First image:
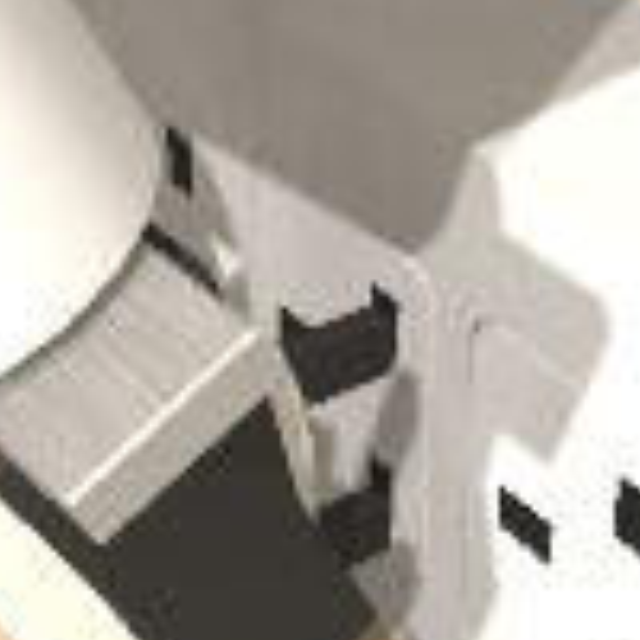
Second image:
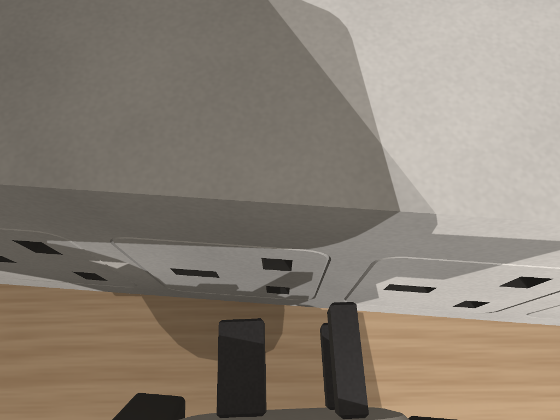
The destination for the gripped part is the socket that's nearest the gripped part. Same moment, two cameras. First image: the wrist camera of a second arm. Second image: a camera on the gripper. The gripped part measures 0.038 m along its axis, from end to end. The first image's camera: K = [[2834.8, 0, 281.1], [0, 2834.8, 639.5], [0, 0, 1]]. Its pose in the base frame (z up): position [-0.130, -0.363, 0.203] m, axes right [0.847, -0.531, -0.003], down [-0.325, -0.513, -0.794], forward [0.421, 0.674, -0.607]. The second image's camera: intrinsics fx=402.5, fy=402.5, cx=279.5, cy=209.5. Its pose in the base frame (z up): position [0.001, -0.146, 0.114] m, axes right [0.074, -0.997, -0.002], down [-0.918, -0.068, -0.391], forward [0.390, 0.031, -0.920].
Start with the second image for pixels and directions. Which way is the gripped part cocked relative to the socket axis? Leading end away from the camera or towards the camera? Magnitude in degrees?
away, 1.1°
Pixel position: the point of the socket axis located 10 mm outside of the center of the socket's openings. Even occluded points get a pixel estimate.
(225, 325)
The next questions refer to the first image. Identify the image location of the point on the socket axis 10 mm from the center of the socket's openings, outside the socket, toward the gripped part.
(260, 394)
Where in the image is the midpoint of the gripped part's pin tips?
(326, 393)
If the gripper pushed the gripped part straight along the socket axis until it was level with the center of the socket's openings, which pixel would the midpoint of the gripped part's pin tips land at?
(391, 371)
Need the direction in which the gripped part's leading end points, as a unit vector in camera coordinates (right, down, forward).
[0.78, -0.37, 0.50]
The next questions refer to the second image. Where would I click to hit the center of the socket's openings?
(231, 275)
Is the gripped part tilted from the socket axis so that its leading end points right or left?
left
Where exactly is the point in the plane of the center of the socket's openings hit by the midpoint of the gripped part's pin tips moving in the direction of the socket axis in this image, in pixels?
(286, 273)
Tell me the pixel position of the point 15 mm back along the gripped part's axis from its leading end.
(286, 409)
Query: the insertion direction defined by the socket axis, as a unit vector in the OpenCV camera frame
[0.07, -0.92, 0.39]
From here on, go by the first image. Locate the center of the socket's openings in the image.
(335, 369)
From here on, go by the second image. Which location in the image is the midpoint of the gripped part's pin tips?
(282, 318)
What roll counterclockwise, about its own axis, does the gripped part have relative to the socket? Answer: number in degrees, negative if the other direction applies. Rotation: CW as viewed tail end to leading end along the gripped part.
2.0
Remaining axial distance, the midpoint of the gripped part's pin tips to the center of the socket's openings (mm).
8.6 mm
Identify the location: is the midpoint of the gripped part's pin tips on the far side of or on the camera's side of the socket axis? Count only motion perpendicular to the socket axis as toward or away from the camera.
camera's side
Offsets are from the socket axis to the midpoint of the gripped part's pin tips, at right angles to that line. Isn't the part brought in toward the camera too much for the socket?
Yes
